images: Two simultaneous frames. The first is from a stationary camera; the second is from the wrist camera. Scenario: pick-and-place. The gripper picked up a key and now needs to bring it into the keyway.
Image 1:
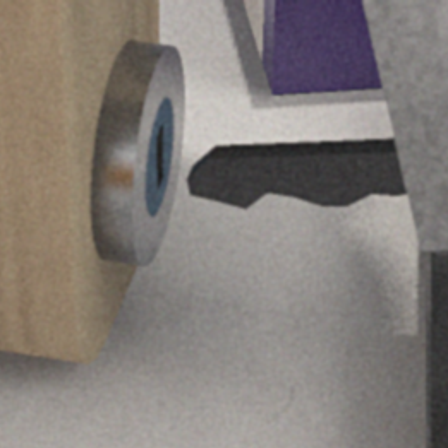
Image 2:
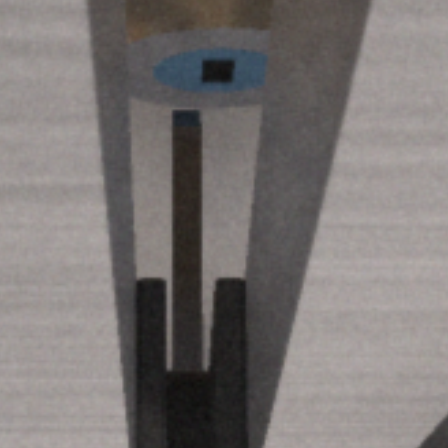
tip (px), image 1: (191, 180)
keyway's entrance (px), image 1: (159, 157)
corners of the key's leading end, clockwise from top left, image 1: (192, 164), (196, 181), (189, 195), (186, 179)
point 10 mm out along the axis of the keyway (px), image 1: (252, 170)
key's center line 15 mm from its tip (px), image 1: (331, 175)
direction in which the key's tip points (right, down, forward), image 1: [-0.96, -0.02, 0.29]
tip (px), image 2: (186, 114)
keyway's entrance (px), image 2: (217, 71)
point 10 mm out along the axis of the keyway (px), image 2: (219, 174)
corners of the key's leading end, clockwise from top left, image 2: (172, 109), (200, 109), (200, 119), (172, 119)
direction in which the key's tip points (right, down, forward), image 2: [0.00, -0.97, 0.26]
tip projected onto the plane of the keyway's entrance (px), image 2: (185, 72)
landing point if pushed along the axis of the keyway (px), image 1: (152, 174)
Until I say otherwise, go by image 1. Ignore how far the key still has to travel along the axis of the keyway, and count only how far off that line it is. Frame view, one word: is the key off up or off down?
down
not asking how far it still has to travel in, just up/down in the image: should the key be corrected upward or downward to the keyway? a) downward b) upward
b
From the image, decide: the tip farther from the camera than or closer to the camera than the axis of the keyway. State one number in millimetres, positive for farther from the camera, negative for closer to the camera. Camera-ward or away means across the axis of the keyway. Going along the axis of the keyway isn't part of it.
-2.4
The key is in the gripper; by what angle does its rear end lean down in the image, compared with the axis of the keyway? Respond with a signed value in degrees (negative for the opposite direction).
-9
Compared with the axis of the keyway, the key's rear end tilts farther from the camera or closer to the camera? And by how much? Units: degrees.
7° closer
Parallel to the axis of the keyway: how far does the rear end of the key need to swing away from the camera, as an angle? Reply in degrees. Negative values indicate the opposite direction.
7
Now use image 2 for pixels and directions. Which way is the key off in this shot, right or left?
It's off to the left.
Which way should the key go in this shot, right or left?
It should go right.
